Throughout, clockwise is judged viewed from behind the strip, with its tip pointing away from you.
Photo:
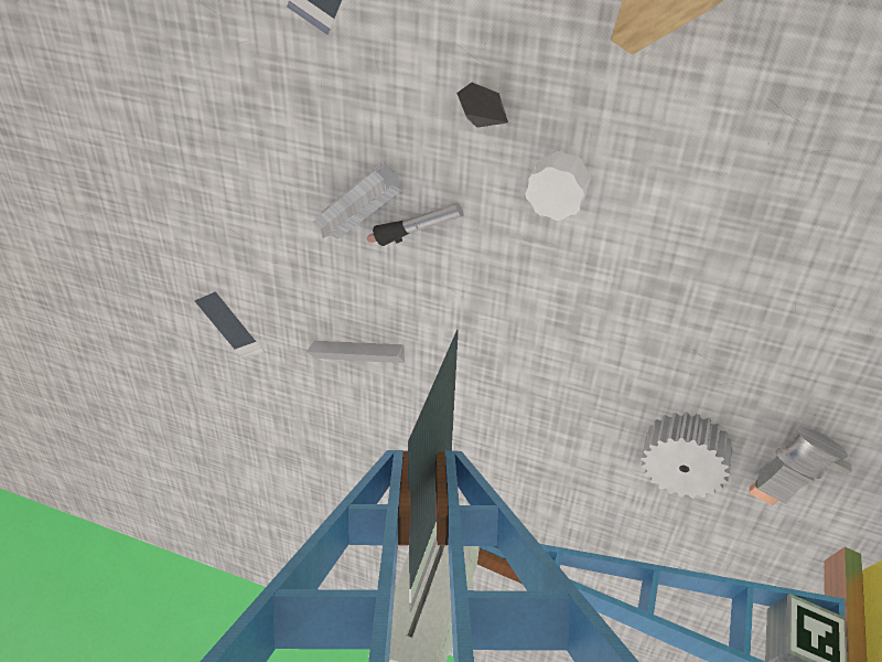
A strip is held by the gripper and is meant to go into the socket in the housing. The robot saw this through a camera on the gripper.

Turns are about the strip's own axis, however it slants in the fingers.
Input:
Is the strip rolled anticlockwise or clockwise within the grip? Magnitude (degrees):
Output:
18° clockwise
